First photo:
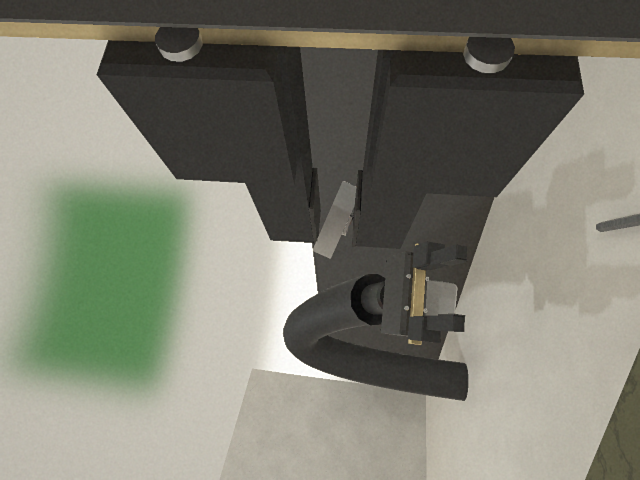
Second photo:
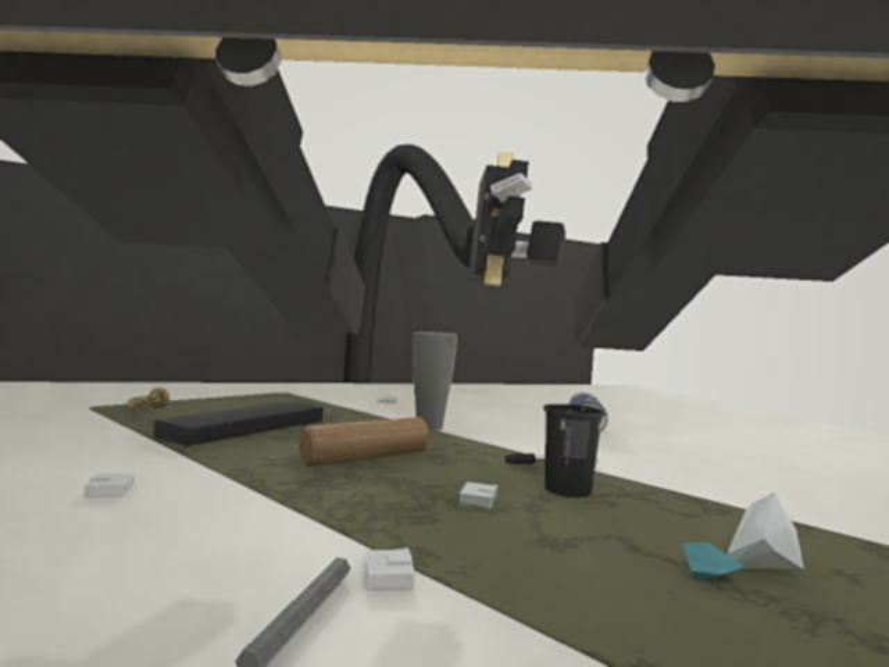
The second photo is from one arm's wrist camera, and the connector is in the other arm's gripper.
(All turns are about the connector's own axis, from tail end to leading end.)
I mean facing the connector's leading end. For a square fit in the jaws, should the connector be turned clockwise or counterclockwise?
clockwise
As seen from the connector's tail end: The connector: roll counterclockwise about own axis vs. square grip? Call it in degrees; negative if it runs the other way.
-20
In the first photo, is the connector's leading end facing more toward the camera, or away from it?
away
